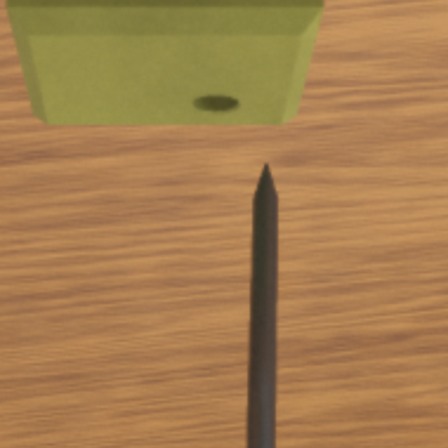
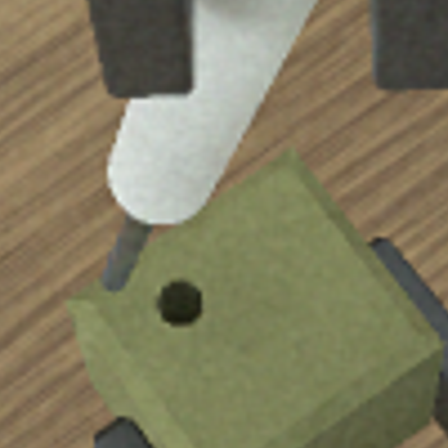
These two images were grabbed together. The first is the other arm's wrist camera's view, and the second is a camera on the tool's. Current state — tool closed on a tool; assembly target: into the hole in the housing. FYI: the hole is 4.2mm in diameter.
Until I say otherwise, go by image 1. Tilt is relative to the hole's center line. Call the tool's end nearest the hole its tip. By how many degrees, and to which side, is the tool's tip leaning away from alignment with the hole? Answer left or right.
4 degrees, right
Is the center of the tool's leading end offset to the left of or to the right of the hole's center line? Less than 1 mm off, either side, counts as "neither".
Right
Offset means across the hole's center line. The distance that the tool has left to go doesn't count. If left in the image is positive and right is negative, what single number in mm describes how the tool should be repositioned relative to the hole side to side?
+4.5 mm
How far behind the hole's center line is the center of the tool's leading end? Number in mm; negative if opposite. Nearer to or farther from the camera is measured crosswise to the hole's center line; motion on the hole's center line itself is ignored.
3.8
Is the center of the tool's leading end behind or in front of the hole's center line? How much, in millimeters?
Behind, 3.8 mm
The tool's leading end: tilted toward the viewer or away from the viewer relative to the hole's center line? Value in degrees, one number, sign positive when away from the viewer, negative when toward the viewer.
11
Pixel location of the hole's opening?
(214, 105)
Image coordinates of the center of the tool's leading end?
(266, 164)
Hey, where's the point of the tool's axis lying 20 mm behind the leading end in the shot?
(262, 384)
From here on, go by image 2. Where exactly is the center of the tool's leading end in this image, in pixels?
(110, 286)
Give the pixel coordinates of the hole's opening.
(180, 302)
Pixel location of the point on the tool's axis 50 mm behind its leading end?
(175, 142)
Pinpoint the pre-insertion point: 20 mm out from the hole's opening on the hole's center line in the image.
(167, 229)
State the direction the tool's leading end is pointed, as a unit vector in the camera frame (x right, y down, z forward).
[-0.13, 0.33, 0.93]
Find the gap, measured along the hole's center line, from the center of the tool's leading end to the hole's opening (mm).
4.3 mm
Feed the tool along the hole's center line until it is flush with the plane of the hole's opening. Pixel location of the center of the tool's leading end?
(114, 301)
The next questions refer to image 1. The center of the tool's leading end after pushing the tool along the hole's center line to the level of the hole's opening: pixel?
(264, 119)
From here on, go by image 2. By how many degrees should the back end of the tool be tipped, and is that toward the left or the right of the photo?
8°, toward the left.
